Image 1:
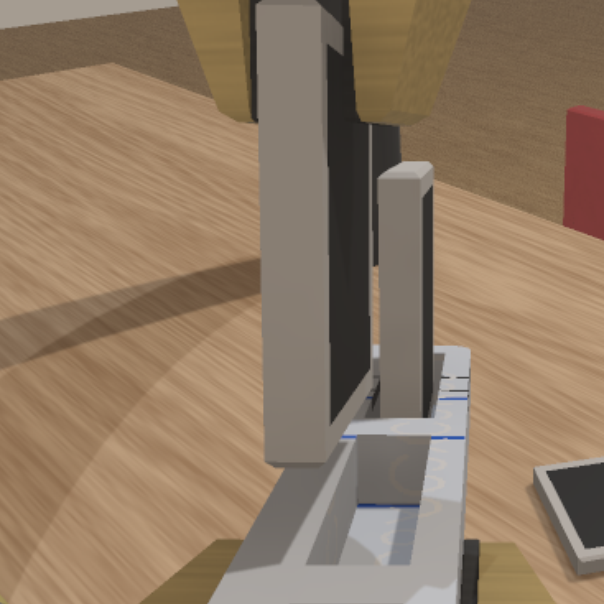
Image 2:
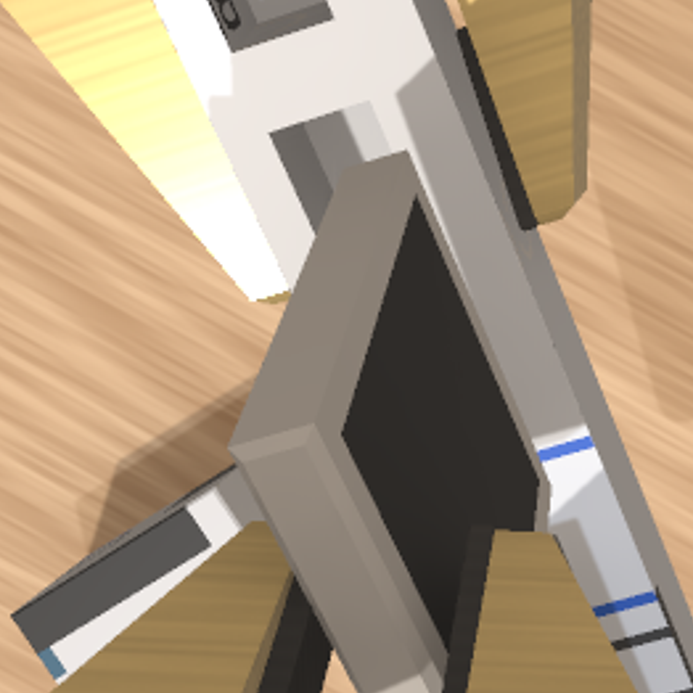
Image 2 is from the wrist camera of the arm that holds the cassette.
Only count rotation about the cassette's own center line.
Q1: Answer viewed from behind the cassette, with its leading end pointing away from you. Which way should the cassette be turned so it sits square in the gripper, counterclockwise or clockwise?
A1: clockwise
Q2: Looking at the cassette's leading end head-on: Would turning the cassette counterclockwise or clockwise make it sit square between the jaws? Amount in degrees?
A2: 21° counterclockwise
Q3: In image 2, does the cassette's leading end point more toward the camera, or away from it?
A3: away
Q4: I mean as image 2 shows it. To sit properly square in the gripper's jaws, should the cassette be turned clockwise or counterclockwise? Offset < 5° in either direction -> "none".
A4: clockwise
